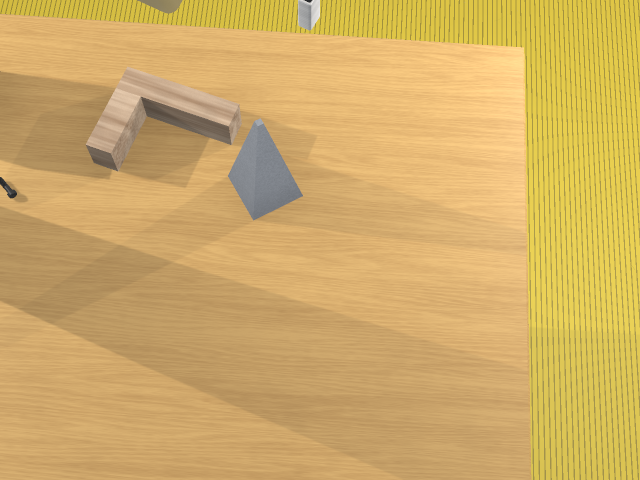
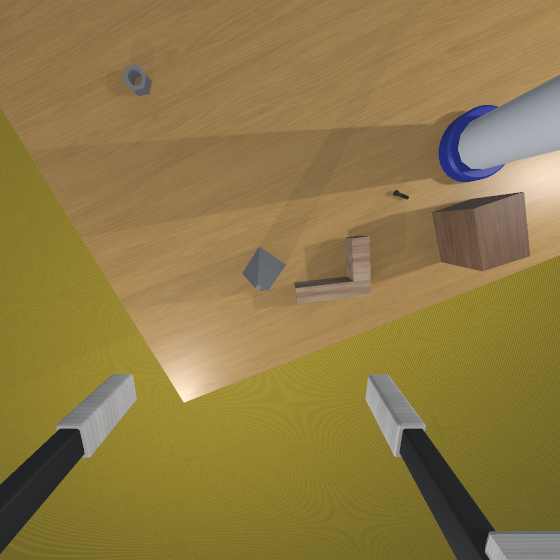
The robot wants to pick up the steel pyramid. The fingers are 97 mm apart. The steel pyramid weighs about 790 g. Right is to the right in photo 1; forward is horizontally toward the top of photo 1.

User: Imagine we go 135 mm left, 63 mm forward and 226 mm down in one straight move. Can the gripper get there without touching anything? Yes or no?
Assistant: Yes
